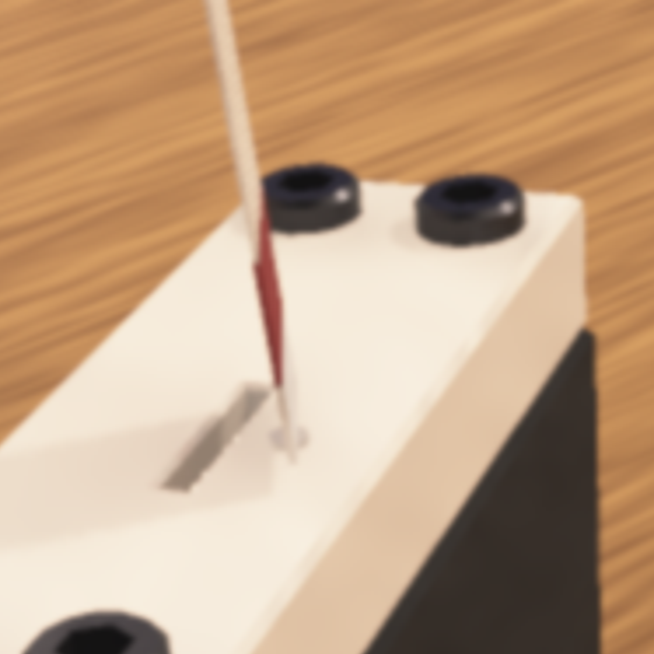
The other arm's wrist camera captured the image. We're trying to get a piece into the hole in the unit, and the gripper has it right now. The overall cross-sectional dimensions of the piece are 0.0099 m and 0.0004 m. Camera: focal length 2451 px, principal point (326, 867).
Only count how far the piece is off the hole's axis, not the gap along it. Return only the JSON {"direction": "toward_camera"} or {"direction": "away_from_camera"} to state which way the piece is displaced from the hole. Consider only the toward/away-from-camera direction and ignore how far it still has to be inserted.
{"direction": "toward_camera"}
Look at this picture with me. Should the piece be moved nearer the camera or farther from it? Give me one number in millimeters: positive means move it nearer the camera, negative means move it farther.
-1.7 mm
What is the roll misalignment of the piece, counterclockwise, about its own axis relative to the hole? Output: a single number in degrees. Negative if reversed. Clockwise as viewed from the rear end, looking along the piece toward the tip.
22
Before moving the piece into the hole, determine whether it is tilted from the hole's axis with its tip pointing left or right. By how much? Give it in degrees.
right, 4°
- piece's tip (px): (293, 420)
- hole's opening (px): (216, 434)
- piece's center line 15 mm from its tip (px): (237, 117)
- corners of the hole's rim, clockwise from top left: (244, 383), (273, 386), (185, 489), (155, 485)
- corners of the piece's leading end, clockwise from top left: (288, 379), (296, 377), (298, 464), (289, 466)
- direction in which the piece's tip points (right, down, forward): [0.16, 0.81, 0.57]
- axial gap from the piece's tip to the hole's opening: 1.1 mm
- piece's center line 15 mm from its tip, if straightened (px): (262, 117)
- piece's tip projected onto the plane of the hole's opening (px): (295, 441)
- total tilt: 5°
